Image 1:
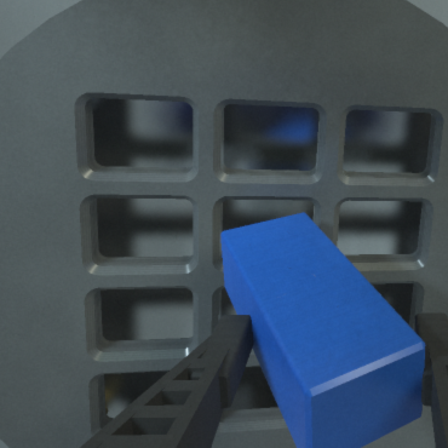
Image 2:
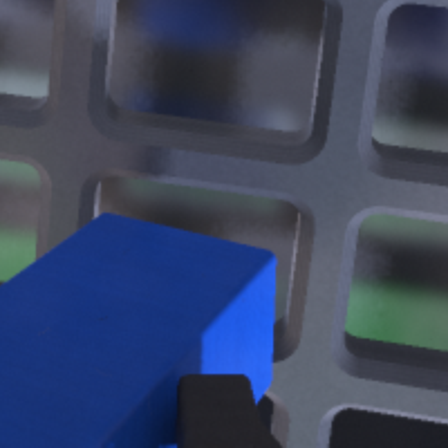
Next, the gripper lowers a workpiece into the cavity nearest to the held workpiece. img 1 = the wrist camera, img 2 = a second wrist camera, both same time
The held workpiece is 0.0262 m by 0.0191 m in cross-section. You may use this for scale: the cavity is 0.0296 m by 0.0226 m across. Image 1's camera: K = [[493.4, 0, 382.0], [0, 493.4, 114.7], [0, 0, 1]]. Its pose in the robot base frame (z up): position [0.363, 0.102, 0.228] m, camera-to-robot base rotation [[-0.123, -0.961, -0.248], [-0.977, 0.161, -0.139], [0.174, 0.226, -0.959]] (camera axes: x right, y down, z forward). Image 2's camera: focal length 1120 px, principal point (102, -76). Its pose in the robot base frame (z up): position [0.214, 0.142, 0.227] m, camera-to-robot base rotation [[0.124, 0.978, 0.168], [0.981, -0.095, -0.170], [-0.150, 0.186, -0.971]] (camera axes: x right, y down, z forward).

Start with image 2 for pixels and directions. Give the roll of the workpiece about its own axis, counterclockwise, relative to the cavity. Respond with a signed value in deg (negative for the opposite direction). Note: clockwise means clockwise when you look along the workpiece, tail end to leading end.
5
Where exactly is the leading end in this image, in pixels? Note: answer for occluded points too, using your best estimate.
(185, 294)
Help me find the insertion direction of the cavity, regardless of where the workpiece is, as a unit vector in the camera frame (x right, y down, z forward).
[0.15, -0.19, 0.97]
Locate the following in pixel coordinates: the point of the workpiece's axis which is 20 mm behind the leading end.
(116, 361)
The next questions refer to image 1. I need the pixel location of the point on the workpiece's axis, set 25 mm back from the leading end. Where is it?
(294, 292)
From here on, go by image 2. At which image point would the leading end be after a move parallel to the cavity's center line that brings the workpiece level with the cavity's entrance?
(190, 265)
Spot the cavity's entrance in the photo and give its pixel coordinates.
(190, 266)
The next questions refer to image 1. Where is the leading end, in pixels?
(265, 248)
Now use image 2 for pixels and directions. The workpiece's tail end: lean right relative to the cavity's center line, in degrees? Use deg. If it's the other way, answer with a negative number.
-20
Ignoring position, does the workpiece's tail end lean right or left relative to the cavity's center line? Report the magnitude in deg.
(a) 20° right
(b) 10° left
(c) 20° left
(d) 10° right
c
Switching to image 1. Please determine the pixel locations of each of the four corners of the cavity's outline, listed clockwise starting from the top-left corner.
(219, 201), (315, 202), (311, 266), (218, 267)
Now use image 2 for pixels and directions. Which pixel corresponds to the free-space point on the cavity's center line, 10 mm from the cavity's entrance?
(184, 301)
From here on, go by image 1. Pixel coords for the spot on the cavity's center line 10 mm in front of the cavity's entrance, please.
(265, 250)
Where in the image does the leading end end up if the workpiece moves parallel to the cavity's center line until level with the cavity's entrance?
(267, 235)
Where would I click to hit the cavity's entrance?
(267, 235)
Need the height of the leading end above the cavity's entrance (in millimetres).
8.4
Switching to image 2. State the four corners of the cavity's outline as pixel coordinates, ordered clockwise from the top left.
(95, 178), (303, 208), (284, 353), (82, 321)
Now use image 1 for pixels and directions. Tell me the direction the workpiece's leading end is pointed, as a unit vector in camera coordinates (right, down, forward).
[-0.50, -0.24, 0.83]
